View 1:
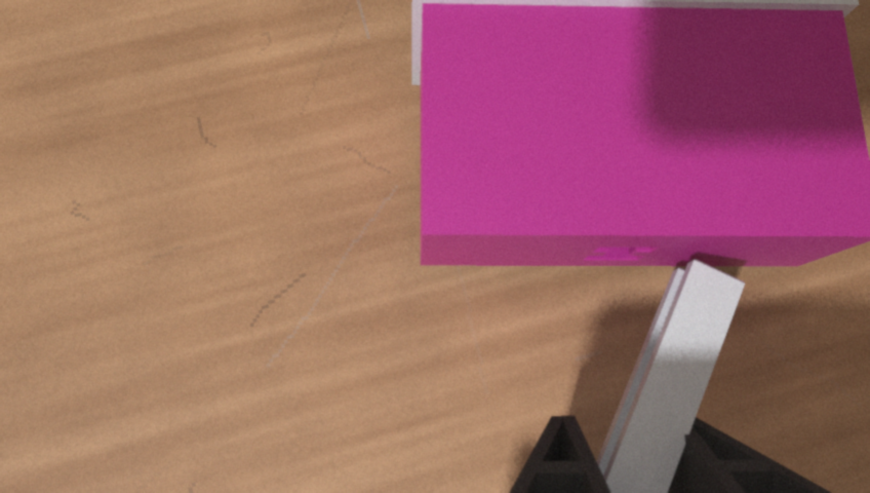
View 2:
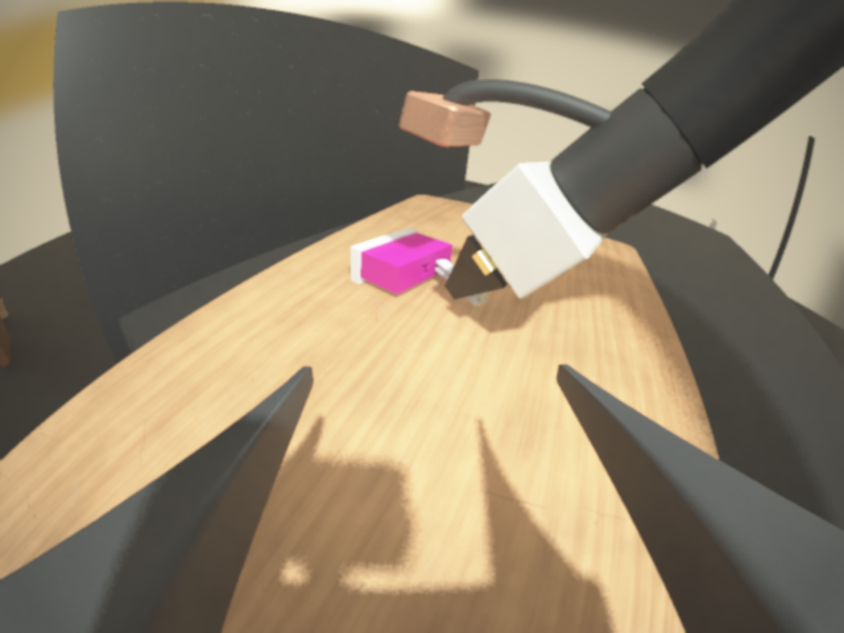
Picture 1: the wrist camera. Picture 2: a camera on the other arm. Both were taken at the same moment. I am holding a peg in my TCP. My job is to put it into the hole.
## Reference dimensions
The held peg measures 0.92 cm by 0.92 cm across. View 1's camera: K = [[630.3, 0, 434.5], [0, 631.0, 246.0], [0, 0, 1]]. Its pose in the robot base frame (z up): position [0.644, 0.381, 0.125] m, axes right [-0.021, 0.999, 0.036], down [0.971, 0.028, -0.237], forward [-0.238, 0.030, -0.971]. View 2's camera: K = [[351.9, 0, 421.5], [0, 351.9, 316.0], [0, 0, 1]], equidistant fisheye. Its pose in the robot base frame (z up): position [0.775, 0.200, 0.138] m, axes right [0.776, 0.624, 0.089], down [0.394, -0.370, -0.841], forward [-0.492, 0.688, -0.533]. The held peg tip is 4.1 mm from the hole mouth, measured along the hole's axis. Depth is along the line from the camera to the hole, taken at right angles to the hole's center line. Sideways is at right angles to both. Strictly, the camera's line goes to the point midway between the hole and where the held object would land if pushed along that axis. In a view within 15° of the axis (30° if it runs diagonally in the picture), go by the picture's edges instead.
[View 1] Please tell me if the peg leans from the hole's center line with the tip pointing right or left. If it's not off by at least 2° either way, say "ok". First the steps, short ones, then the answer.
Tip at x=708, y=275
30 mm back along its center line: x=646, y=433
If it were straight, that would be at x=727, y=453
The difference has a component of 79.8 px left
At about 6.46 px/mm, that's 79.8 / 6.46 = 12.4 mm
Its tail end leans asin(12.4 / 30) = 24° that way, so its tip points right
=> right
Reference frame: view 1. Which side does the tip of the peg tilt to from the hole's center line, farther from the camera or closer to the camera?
farther
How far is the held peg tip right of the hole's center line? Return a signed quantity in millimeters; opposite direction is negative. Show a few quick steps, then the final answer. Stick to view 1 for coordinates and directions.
Tip at x=708, y=275, hole at x=619, y=253
Gap along the axis ≈ 4.1 mm
Pushed straight in, it lands at x=705, y=252
Its miss has a component of 85.9 px right
Scale that way ≈ 5.93 px/mm
Offset = 85.9 / 5.93 = 14.5 mm
=> 14.5
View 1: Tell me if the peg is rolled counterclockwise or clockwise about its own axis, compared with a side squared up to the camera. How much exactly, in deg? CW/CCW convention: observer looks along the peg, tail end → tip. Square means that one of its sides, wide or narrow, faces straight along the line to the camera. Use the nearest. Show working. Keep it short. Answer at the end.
Across its tip, its midline runs from x=683, y=263 to x=732, y=286
Square to the camera, that would run from x=681, y=266 to x=735, y=284
So it's rolled about 18° clockwise
=> clockwise, 18°
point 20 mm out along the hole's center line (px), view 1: x=628, y=367
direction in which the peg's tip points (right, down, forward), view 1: [0.44, -0.87, 0.23]
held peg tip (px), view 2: x=440, y=264
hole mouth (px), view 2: x=425, y=269
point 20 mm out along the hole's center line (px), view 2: x=445, y=277
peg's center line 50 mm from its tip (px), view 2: x=472, y=291
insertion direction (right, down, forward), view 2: [-0.79, -0.38, 0.47]
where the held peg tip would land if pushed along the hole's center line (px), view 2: x=436, y=263
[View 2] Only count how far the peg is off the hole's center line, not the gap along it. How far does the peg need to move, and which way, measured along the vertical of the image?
8.1 mm toward the bottom
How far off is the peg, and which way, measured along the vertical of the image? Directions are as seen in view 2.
8.1 mm toward the top
